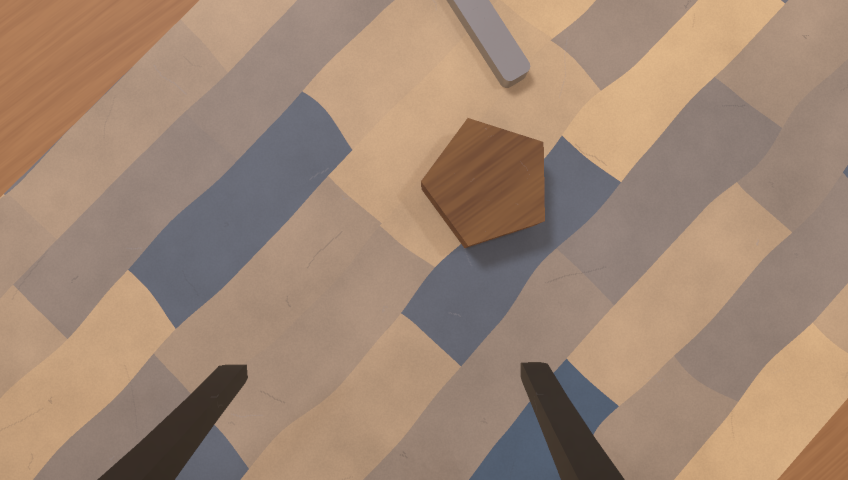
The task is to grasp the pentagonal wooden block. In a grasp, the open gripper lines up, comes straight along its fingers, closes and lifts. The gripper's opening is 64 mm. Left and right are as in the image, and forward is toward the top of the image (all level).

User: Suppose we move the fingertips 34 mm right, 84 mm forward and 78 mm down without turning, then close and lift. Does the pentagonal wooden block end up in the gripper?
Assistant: No

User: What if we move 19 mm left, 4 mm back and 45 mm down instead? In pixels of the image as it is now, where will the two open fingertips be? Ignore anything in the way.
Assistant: [242, 354] and [436, 353]

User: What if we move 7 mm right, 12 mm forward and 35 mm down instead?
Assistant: [312, 307] and [518, 305]
